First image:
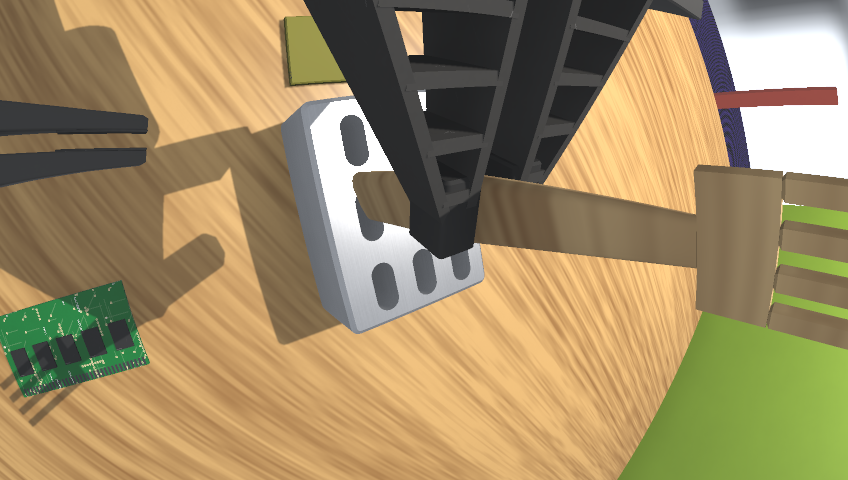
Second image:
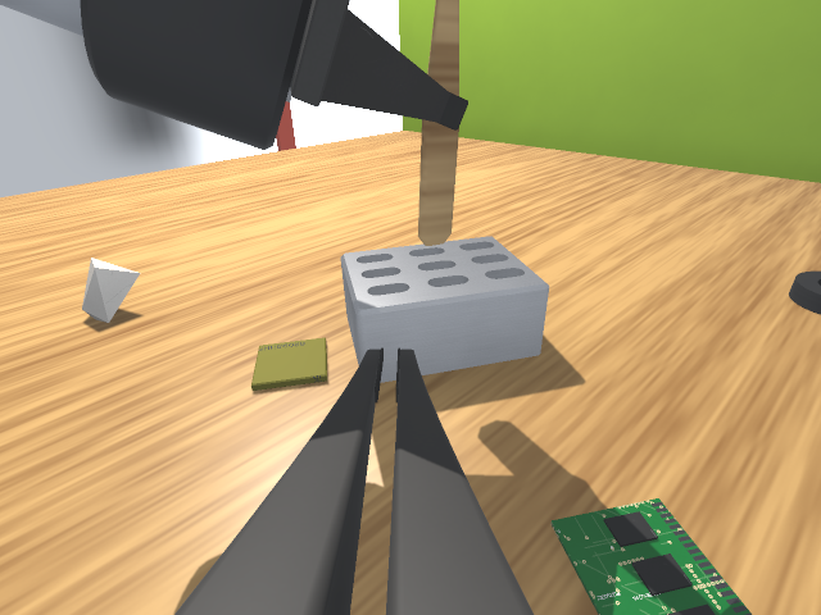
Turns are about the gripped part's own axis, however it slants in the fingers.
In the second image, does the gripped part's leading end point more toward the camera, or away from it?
away

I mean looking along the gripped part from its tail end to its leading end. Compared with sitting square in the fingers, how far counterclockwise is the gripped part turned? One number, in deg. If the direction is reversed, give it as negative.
+13
